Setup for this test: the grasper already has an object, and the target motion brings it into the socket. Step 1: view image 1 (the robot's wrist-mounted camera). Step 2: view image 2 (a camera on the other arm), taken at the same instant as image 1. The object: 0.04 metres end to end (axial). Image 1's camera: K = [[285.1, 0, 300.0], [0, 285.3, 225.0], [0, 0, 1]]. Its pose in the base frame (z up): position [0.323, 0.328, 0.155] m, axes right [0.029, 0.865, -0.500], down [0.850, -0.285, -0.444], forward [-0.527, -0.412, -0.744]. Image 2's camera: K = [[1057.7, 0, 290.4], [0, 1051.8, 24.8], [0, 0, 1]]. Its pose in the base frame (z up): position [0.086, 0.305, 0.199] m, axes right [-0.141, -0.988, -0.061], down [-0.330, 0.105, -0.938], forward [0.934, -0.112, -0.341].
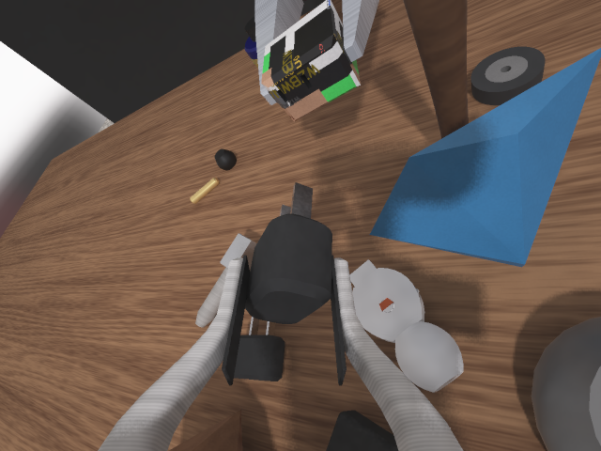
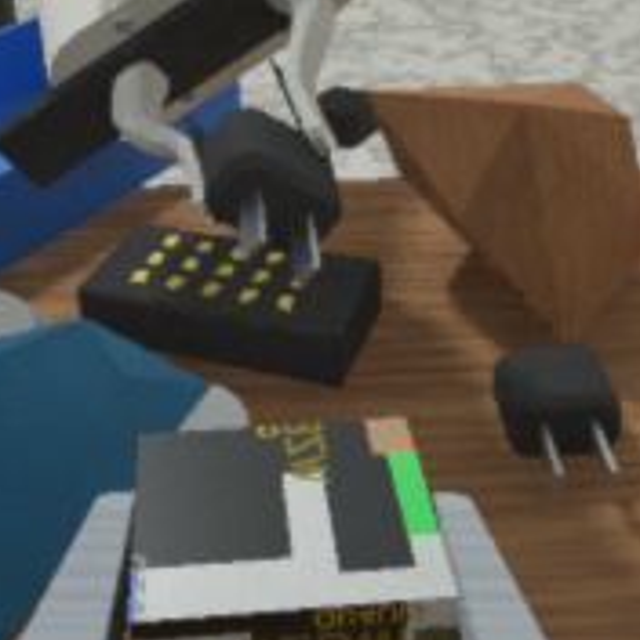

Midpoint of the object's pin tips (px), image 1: (296, 197)
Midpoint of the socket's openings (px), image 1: (294, 88)
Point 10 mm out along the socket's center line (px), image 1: (294, 103)
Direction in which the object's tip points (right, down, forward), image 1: [0.08, -0.81, 0.58]
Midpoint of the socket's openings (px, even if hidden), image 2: (318, 464)
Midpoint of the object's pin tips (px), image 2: (281, 263)
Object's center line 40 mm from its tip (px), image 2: (267, 151)
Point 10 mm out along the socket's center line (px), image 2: (310, 417)
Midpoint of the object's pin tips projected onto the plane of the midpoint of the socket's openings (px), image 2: (318, 477)
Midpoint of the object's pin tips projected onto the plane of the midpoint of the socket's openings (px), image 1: (297, 92)
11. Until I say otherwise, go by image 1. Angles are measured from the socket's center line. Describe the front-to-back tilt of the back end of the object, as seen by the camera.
Leaning toward the camera
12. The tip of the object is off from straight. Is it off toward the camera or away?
away
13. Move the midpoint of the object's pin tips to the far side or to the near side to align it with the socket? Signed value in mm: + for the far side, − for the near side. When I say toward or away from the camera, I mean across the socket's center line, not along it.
-2
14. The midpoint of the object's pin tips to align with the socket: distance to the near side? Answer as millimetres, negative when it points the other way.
2
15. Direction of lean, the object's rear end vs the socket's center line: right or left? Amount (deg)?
Left, 5 degrees
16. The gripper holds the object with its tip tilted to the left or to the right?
The tip is tilted to the right.
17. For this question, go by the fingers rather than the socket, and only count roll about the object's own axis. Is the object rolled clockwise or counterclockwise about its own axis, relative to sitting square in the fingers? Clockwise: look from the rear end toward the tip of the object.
Clockwise
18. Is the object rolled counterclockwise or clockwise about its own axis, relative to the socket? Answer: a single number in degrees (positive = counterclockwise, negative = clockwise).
33
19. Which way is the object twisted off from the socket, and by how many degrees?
Counterclockwise, 33°
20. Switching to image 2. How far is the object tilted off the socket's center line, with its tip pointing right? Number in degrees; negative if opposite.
-1
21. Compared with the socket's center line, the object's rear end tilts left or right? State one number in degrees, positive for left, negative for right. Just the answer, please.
-1
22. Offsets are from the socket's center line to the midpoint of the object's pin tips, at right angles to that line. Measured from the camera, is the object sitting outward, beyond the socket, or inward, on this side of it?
Outward
